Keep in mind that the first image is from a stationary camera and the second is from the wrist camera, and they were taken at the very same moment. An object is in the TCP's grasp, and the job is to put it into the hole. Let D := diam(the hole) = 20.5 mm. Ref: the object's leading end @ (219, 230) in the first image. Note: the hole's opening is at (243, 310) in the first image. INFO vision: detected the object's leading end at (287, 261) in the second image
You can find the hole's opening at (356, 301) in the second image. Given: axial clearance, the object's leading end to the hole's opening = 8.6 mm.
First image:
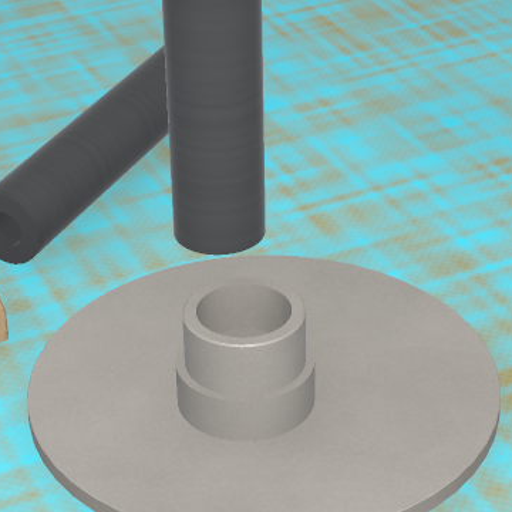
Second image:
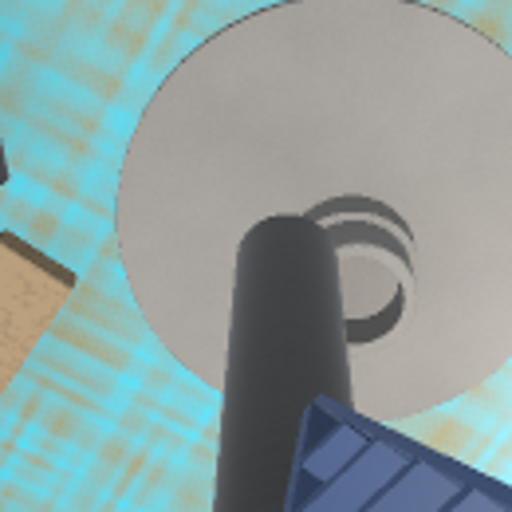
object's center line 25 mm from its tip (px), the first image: (216, 129)
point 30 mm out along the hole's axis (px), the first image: (240, 188)
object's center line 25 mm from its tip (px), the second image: (287, 316)
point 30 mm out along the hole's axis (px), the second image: (365, 369)
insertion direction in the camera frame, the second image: [0.00, -0.40, 0.92]
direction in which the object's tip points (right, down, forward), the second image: [0.00, -0.40, 0.92]
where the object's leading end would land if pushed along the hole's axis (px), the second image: (286, 245)
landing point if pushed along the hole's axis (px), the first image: (220, 263)
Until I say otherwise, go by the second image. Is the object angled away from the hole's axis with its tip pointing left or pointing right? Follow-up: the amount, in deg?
0 deg
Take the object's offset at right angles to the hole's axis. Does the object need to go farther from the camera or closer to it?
Farther from the camera, by 13.9 mm.
